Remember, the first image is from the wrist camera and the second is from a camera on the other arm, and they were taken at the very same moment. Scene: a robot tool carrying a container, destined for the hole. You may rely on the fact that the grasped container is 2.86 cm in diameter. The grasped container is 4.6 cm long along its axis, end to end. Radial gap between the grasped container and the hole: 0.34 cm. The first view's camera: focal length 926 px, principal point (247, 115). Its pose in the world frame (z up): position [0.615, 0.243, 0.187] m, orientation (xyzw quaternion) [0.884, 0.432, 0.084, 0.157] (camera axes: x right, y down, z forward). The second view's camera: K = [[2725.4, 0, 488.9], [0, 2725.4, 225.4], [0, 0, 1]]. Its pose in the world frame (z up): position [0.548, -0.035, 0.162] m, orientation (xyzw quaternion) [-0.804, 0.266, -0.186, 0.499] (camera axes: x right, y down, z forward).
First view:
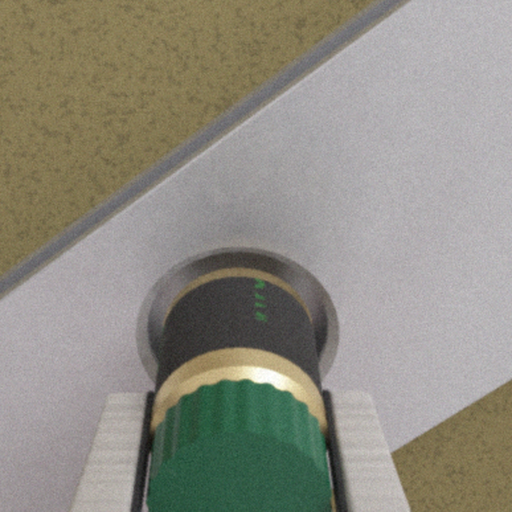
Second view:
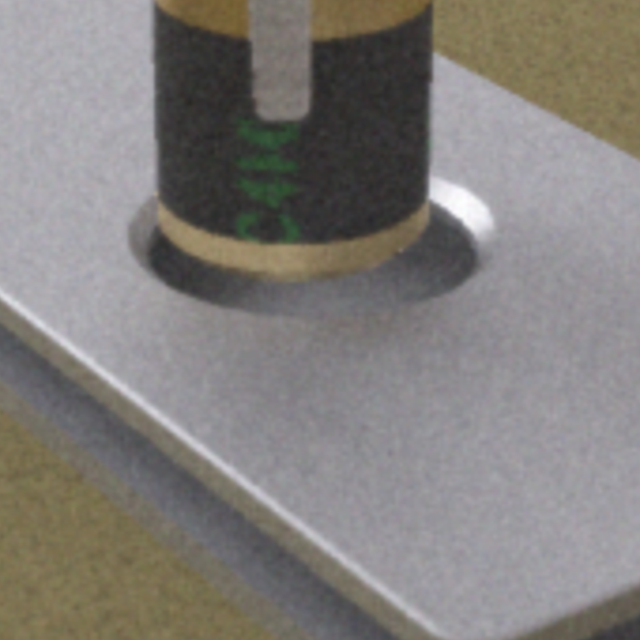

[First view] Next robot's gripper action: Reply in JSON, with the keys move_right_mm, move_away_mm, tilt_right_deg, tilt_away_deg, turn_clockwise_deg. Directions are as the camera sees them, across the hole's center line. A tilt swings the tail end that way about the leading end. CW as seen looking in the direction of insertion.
{"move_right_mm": 0.0, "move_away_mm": 2.1, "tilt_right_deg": 0, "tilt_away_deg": 0, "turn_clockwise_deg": 0}
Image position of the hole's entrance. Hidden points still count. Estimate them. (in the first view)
(237, 336)
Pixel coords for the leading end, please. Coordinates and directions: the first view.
(237, 328)
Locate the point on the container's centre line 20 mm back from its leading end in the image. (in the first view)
(238, 393)
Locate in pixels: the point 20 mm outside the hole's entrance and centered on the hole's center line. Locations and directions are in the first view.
(238, 403)
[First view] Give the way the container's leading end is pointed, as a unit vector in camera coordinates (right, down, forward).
[-0.02, -0.35, 0.94]
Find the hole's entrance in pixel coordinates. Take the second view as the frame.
(313, 232)
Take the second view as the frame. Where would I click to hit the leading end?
(293, 229)
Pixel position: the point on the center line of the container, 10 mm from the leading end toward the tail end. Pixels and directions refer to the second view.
(293, 143)
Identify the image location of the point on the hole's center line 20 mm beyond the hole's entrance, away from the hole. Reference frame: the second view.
(314, 57)
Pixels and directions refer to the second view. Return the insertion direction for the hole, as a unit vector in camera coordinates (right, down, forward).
[-0.03, 0.90, 0.43]
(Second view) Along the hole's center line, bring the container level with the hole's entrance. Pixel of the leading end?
(293, 231)
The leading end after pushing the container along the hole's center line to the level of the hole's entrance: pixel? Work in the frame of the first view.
(237, 327)
